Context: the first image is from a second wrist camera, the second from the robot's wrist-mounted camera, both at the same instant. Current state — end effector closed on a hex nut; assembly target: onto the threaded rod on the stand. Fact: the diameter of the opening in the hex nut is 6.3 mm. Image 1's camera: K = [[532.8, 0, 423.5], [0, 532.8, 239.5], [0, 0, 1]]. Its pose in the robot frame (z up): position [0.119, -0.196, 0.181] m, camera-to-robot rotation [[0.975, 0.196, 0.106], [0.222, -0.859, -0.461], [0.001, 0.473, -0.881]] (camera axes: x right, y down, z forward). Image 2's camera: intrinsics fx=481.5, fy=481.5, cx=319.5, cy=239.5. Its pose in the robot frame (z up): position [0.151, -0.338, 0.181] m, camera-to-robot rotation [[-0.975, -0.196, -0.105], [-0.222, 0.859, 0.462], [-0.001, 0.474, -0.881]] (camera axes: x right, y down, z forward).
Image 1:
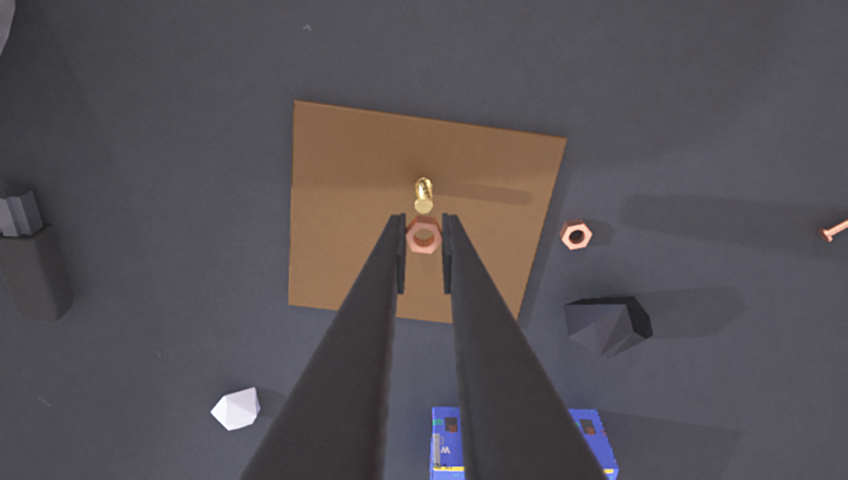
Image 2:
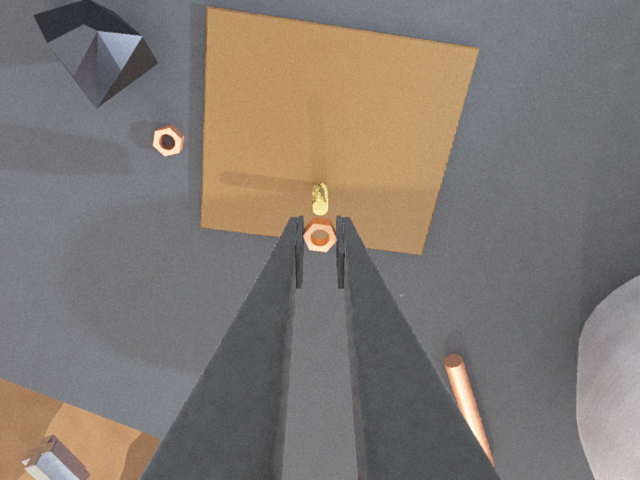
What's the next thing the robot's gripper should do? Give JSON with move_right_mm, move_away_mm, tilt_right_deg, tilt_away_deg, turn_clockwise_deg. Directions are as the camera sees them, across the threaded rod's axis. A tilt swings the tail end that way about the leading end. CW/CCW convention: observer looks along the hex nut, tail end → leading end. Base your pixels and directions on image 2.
{"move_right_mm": 0.1, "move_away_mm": -0.1, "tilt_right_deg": 0, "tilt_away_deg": 0, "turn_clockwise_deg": 0}
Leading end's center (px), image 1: (423, 230)
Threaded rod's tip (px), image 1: (423, 206)
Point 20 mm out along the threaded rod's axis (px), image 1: (423, 234)
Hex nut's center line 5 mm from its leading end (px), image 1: (423, 238)
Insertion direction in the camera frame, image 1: [0.00, -0.47, 0.88]
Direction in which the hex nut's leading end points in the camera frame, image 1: [0.00, -0.47, 0.88]
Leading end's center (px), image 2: (320, 230)
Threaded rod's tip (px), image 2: (320, 208)
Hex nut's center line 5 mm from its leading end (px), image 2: (320, 237)
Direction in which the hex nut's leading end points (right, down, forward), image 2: [0.00, -0.47, 0.88]
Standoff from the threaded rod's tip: 17.6 mm
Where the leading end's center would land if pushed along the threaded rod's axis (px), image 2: (320, 208)
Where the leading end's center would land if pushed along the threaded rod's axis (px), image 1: (423, 205)
